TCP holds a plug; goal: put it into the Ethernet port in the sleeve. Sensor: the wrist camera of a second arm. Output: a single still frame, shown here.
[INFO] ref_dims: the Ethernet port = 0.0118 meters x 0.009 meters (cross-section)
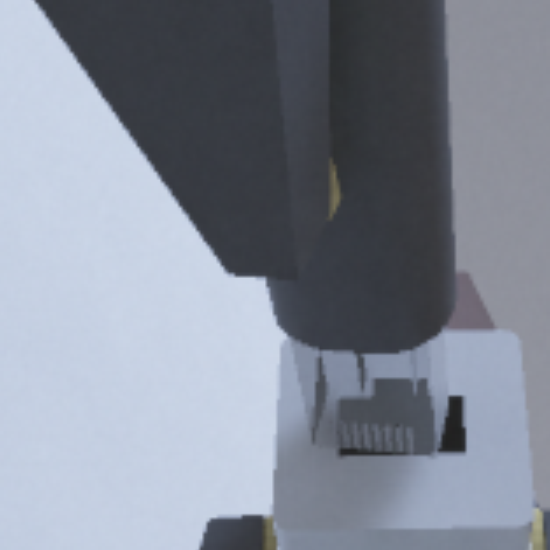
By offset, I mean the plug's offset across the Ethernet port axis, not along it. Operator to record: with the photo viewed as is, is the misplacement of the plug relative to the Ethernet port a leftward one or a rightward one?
Leftward

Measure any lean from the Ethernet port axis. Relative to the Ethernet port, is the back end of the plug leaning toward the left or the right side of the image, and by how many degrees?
Toward the left side, 3 degrees

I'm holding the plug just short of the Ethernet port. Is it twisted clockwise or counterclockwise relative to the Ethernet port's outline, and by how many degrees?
Clockwise, 11 degrees.

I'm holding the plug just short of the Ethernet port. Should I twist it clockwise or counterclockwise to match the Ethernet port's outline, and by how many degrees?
Counterclockwise, 11 degrees.

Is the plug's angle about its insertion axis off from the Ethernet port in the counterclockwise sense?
No.

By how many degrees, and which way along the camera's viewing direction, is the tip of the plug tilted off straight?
3° toward the camera
